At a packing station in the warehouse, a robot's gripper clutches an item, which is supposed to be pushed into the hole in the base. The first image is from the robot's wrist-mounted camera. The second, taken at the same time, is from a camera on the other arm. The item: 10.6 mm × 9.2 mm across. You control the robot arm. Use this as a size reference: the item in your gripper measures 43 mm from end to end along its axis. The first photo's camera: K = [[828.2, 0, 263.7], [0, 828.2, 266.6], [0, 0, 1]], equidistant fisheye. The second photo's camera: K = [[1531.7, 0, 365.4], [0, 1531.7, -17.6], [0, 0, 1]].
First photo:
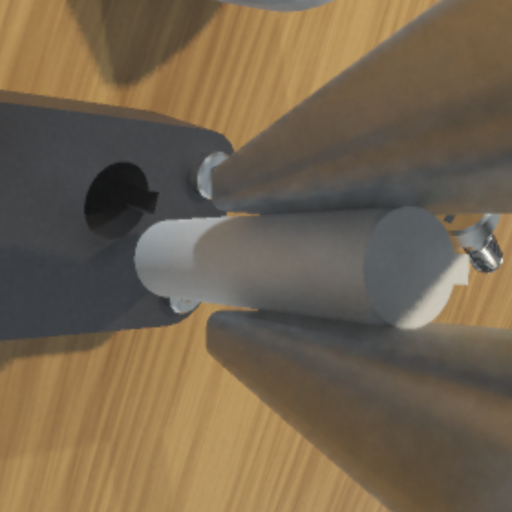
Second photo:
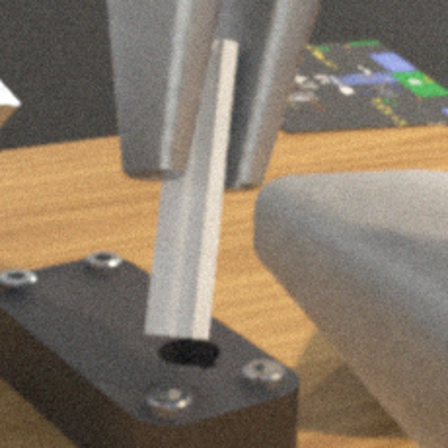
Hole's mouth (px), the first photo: x=117, y=200
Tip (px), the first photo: x=170, y=258
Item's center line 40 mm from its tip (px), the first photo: x=383, y=266
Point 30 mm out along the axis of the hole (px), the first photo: x=309, y=289
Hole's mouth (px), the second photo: x=189, y=351
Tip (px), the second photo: x=176, y=336
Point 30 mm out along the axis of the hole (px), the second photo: x=193, y=161
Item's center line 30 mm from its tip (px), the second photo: x=198, y=132
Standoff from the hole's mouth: 5.7 mm
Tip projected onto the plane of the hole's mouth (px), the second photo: x=175, y=373
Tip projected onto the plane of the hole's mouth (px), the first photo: x=140, y=243
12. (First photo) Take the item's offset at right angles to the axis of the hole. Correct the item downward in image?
No
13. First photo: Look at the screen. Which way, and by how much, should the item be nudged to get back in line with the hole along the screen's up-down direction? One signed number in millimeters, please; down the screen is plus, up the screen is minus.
-3.5 mm
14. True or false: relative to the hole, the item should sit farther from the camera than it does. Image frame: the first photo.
False
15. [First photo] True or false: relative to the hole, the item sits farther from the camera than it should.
True
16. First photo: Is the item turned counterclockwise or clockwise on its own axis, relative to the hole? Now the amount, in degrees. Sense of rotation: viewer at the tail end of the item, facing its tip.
Counterclockwise, 1 deg
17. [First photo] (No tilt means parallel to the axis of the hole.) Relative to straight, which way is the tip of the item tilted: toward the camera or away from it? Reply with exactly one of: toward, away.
away
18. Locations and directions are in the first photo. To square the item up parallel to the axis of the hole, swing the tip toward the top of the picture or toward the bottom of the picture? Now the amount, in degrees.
Up, 10 deg
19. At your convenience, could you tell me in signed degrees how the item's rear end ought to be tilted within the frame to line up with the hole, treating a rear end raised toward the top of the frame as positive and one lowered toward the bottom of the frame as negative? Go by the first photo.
-10°
